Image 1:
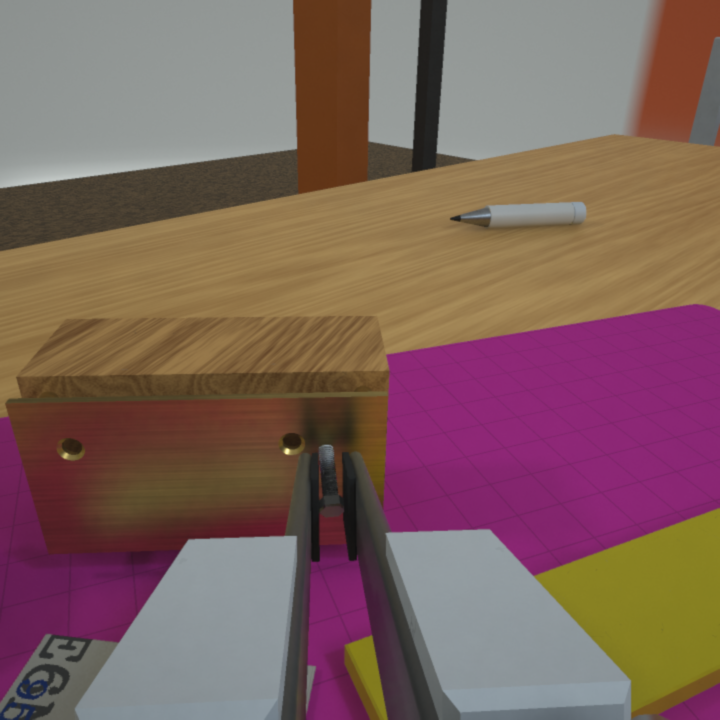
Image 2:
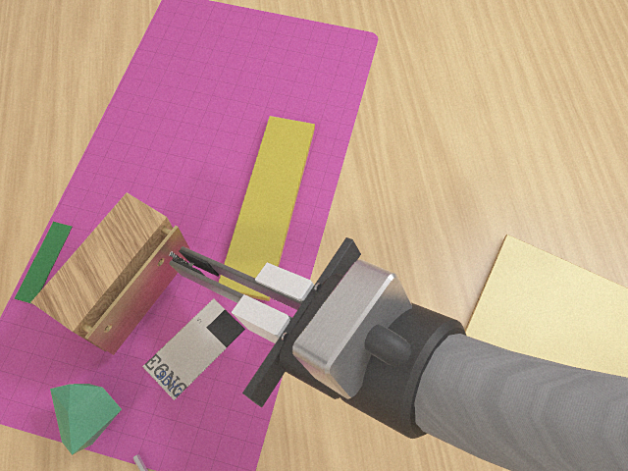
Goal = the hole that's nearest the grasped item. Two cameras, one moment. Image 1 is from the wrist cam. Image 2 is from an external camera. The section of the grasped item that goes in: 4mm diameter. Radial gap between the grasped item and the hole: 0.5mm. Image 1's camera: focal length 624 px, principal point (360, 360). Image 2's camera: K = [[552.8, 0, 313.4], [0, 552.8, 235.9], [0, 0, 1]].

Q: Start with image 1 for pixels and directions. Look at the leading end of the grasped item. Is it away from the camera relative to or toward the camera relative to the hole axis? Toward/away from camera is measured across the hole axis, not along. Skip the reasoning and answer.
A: Away

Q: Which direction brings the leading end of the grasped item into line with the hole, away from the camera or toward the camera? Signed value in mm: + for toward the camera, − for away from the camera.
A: 0.9
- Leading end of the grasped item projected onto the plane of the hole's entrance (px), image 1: (325, 446)
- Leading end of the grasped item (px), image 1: (325, 448)

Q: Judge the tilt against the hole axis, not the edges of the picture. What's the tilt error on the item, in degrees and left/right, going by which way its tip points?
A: 5° left

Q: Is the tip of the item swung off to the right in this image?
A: No.

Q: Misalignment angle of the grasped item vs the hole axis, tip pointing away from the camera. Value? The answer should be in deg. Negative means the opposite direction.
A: -22

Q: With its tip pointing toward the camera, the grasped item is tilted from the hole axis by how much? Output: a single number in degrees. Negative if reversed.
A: 22
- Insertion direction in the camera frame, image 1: [-0.07, -0.46, 0.88]
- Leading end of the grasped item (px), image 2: (170, 253)

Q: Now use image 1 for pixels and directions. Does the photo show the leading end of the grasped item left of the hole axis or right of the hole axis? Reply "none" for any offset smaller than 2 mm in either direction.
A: Right

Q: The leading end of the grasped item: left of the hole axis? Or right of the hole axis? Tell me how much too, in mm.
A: Right, 8.7 mm
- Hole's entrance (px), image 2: (161, 262)
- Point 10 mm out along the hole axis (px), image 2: (172, 269)
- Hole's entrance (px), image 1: (291, 444)
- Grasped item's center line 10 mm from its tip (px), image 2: (182, 261)
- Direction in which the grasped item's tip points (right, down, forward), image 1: [-0.12, -0.76, 0.64]
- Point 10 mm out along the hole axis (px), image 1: (290, 468)
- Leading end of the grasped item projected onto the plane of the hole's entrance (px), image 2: (169, 252)
